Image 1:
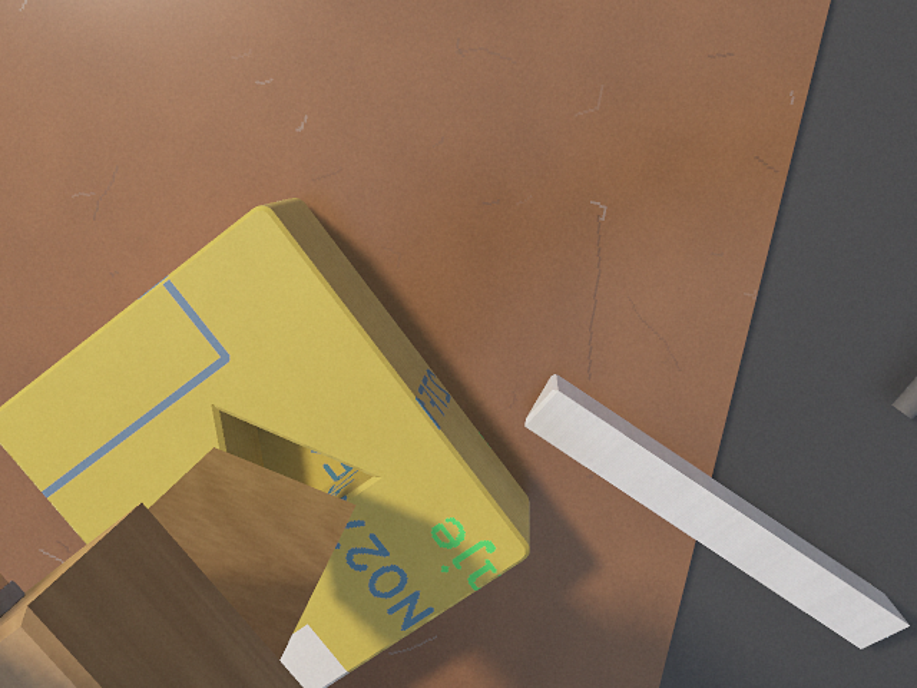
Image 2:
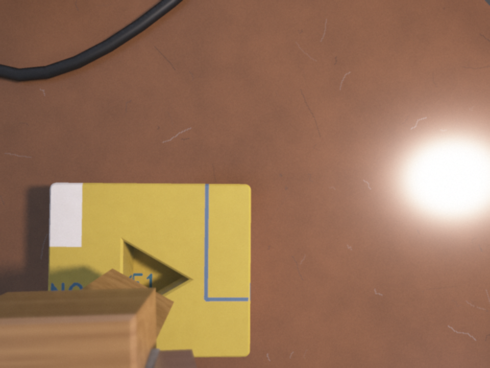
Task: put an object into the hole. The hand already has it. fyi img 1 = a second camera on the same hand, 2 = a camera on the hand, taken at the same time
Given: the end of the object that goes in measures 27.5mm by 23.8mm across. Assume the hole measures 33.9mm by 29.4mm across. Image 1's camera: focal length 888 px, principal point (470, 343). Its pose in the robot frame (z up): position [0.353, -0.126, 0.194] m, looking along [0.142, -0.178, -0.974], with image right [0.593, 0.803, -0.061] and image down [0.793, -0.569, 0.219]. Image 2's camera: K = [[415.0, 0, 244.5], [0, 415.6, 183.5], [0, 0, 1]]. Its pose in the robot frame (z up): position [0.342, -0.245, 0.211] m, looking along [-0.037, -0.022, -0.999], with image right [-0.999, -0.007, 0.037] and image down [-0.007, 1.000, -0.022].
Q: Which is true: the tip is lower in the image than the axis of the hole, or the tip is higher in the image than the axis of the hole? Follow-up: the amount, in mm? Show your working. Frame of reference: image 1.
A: Tip at (270, 514), hole at (278, 486)
Gap along the axis ≈ 19.8 mm
Pushed straight in, it lands at (297, 474)
Its miss has a component of 12.5 px up in the image
Scale that way ≈ 4.63 px/mm
Offset = 12.5 / 4.63 = 2.7 mm
Answer: Higher, 2.7 mm
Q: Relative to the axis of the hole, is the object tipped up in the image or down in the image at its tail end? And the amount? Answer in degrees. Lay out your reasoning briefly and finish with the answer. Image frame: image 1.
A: Tip at (270, 514)
50 mm back along its center line: (158, 671)
If it were straight, that would be at (160, 674)
The difference has a component of 2.9 px up in the image
At about 7.08 px/mm, that's 2.9 / 7.08 = 0.4 mm
Its tail end leans asin(0.4 / 50) = 0° that way
Answer: 0°
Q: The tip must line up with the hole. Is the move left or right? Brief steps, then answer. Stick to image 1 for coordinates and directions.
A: Tip at (270, 514), hole at (278, 486)
Gap along the axis ≈ 19.8 mm
Pushed straight in, it lands at (297, 474)
Its miss has a component of 20.4 px right
Scale that way ≈ 4.84 px/mm
Offset = 20.4 / 4.84 = 4.2 mm
Answer: Left
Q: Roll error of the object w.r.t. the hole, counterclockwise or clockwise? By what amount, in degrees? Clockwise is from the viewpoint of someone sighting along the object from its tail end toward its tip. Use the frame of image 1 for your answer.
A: Counterclockwise, 2°
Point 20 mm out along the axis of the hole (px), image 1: (248, 527)
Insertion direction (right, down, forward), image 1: [0.06, -0.22, 0.97]
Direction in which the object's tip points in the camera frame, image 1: [0.07, -0.21, 0.98]
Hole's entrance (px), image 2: (144, 279)
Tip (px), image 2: (133, 303)
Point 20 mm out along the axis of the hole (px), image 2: (134, 290)
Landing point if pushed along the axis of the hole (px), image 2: (143, 291)
